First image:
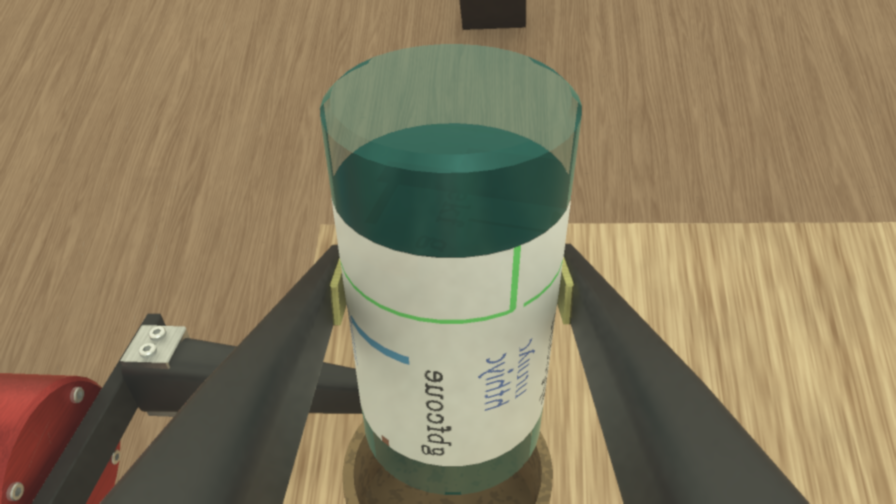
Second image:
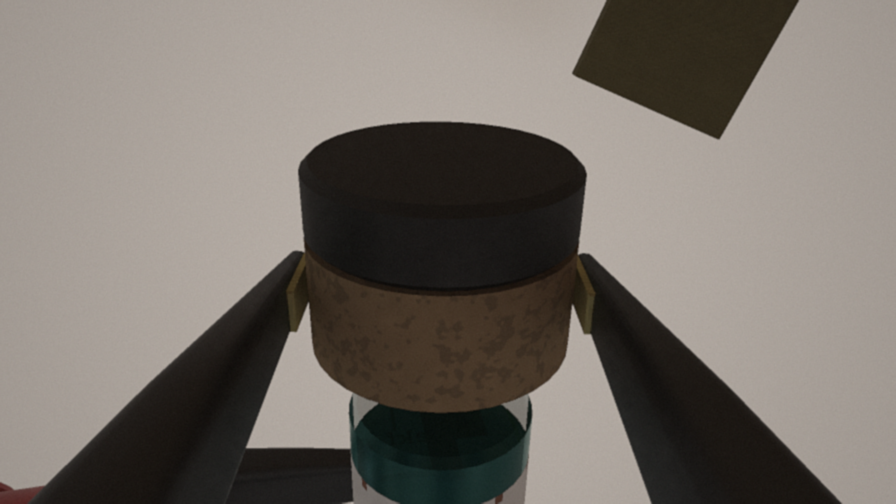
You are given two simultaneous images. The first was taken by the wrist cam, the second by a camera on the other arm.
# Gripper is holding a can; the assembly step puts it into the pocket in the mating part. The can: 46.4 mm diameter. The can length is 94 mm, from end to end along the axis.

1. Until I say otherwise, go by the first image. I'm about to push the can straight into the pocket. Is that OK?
Yes. It's lined up and straight, so slide it straight in.
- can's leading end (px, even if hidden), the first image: [452, 419]
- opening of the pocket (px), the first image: [447, 464]
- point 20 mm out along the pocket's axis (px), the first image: [446, 422]
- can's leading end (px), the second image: [440, 397]
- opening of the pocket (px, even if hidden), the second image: [440, 330]
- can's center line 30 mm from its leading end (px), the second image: [439, 486]
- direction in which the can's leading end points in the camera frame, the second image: [0.02, -0.90, -0.43]
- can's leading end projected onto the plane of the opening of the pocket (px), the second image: [442, 327]
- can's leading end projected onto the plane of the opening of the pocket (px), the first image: [452, 463]
